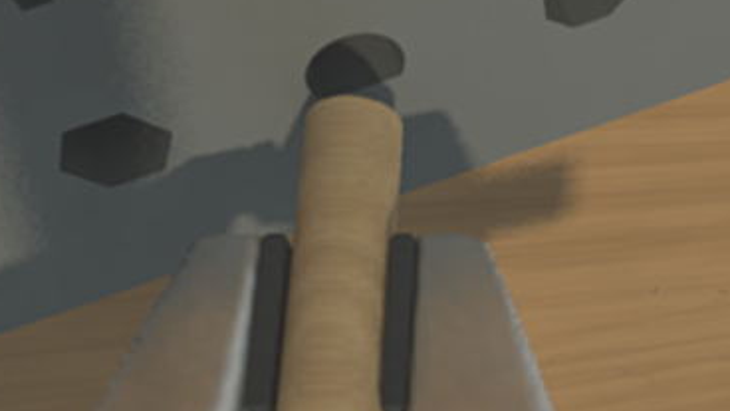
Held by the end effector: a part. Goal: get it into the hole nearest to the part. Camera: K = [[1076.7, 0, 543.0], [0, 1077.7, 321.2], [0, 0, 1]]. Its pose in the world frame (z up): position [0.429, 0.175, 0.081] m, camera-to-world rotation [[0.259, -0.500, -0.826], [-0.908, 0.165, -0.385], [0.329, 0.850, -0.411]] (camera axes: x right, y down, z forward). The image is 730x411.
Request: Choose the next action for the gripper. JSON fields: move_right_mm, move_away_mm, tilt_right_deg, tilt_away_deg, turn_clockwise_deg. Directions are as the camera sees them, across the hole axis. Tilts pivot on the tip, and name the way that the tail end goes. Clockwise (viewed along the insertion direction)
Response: {"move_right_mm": 1.6, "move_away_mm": -3.6, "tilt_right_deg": 19, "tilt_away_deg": -2, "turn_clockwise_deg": -5}
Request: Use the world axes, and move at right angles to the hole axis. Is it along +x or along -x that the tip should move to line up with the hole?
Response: +x
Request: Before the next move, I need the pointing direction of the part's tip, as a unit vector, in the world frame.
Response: [0.14, -0.30, -0.94]
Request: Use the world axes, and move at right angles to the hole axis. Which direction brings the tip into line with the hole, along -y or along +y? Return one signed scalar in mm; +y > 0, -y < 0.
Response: 0
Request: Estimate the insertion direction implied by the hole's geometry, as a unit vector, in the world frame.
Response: [0.00, 0.00, -1.00]
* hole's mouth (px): [355, 70]
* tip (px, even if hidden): [355, 118]
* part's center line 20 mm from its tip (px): [340, 299]
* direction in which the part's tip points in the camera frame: [0.00, -0.92, 0.39]
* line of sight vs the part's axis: 57 degrees
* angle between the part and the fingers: 0 degrees
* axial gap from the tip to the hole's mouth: 3 mm
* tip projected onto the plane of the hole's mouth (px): [347, 97]
